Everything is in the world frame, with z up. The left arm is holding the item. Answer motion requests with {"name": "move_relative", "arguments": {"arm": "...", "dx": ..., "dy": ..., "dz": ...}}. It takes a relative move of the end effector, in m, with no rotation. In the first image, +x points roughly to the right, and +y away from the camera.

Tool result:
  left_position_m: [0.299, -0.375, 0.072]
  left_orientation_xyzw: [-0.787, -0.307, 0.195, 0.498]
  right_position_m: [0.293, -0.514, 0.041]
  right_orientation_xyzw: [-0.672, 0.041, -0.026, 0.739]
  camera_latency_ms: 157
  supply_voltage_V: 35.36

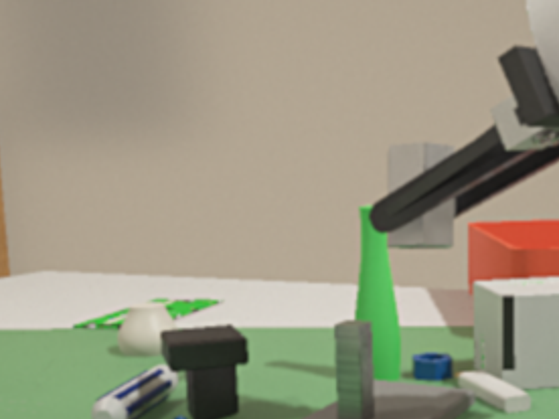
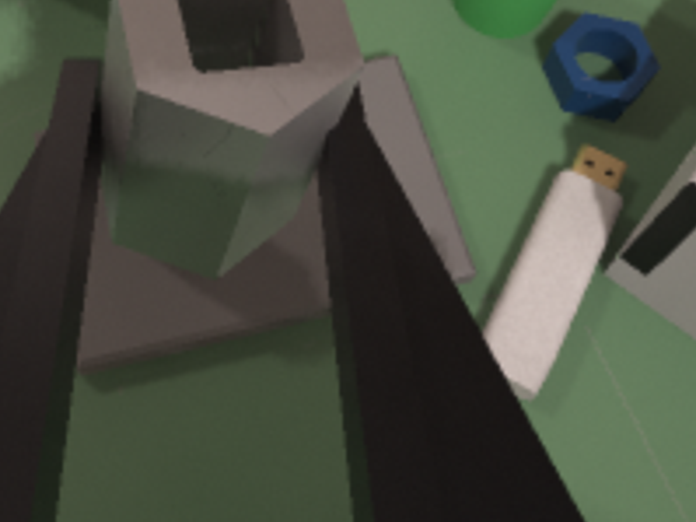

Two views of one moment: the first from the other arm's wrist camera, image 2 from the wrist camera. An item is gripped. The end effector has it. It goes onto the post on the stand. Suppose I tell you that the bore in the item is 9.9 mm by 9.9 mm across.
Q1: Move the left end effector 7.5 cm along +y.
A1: {"name": "move_relative", "arguments": {"arm": "left", "dx": 0.000, "dy": 0.075, "dz": 0.000}}
